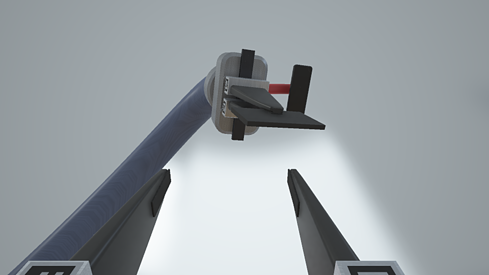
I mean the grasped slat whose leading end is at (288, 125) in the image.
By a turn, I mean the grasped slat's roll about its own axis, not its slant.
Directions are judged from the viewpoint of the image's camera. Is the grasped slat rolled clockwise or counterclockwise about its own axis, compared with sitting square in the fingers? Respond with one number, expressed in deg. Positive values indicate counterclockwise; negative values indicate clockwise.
0
